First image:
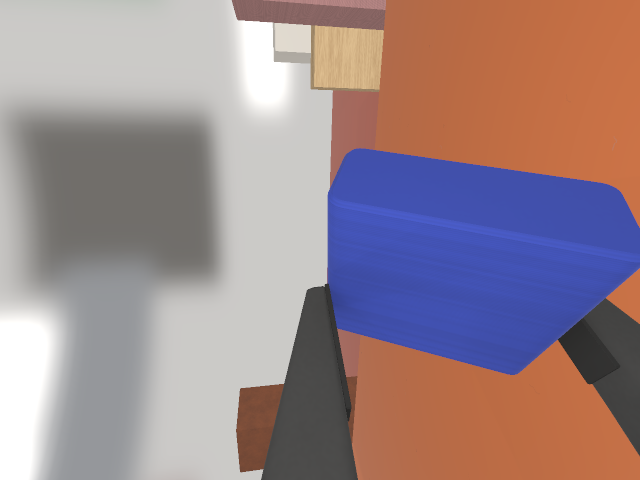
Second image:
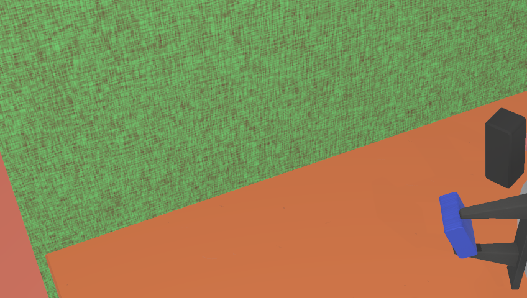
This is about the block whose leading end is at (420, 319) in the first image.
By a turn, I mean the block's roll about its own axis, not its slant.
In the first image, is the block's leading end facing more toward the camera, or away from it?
Away

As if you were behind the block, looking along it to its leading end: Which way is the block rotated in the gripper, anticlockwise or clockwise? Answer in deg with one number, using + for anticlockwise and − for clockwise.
-25
